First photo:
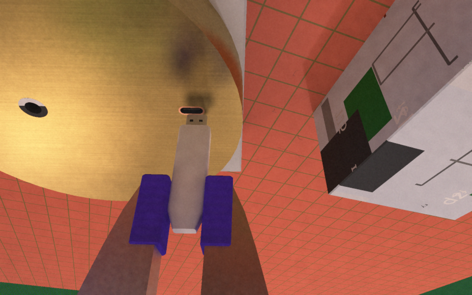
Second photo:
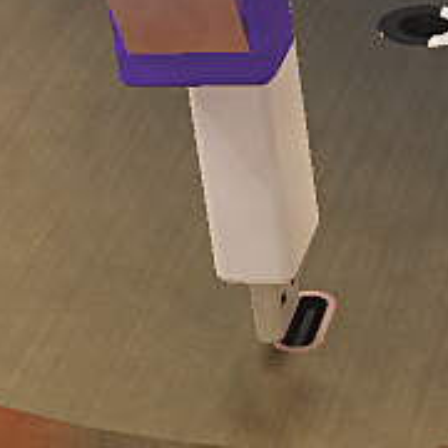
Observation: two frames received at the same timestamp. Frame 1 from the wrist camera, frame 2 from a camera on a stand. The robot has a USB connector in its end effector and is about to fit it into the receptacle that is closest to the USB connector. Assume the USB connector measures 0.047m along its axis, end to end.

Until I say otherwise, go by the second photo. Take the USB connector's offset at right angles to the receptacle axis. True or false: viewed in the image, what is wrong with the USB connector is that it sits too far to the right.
False
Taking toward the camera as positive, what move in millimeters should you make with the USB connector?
-1.7 mm
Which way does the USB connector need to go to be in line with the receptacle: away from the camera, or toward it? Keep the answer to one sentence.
It needs to go away from the camera.
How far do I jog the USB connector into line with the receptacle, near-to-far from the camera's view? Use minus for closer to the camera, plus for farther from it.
+1.7 mm
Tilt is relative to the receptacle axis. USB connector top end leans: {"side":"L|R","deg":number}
{"side":"L","deg":5}
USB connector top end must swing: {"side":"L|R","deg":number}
{"side":"R","deg":5}
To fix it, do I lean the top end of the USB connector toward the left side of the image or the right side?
Right side
